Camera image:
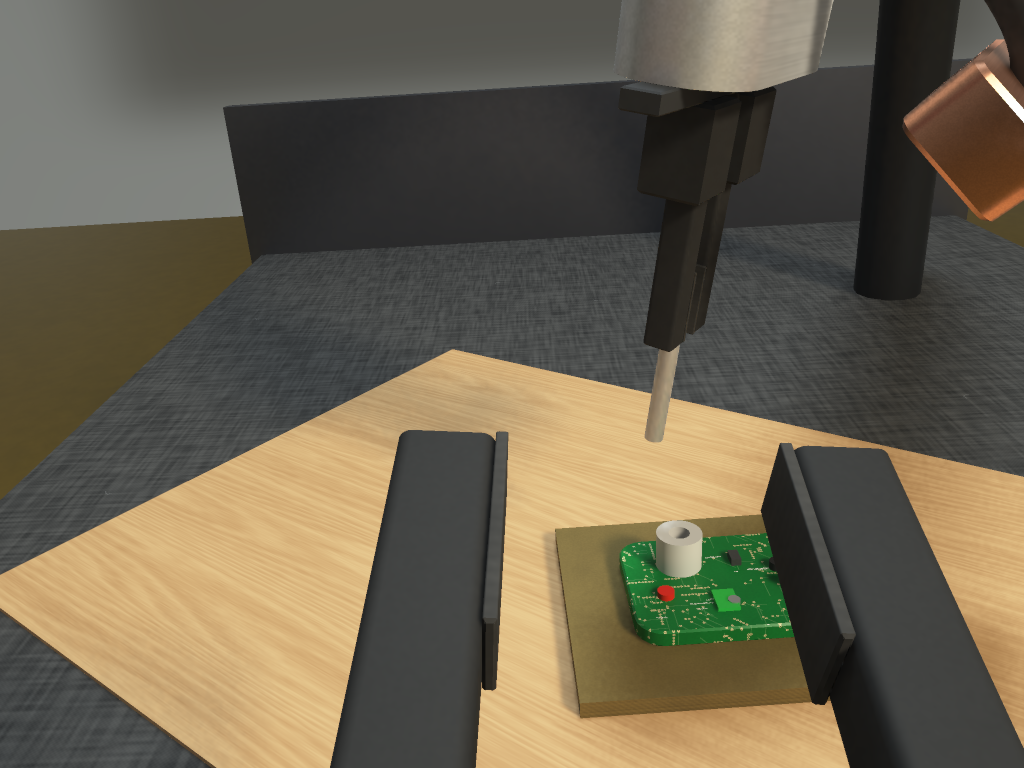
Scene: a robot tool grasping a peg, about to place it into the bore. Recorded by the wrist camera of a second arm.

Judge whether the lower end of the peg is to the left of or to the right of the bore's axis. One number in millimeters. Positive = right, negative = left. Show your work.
Tip at (653, 437), bore at (679, 532)
Gap along the axis ≈ 38.7 mm
Pushed straight in, it lands at (653, 526)
Its miss has a component of 26.0 px left
Scale that way ≈ 2.63 px/mm
Offset = 26.0 / 2.63 = 9.9 mm
Answer: -9.9
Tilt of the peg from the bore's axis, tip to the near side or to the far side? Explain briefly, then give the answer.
If it were straight, the peg would be seen about 63° from end-on
It's seen about 59° from end-on
Its rear end leans 63 - 59 = 4° to the near side, so its tip points to the far side
Answer: far side
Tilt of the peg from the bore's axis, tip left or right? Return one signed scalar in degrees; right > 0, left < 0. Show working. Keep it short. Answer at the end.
Tip at (653, 437)
30 mm back along its center line: (666, 365)
If it were straight, that would be at (654, 362)
The difference has a component of 12.2 px right
At about 2.85 px/mm, that's 12.2 / 2.85 = 4.3 mm
Its rear end leans asin(4.3 / 30) = 8° that way, so its tip points left
Answer: -8
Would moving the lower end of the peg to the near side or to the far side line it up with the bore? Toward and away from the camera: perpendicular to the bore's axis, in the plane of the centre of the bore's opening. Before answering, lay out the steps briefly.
Tip at (653, 437), bore at (679, 532)
Gap along the axis ≈ 38.7 mm
Pushed straight in, it lands at (653, 526)
Its miss has a component of 5.5 px to the far side
Scale that way ≈ 1.43 px/mm
Offset = 5.5 / 1.43 = 3.8 mm
Answer: near side
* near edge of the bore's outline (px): (679, 538)
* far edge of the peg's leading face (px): (653, 432)
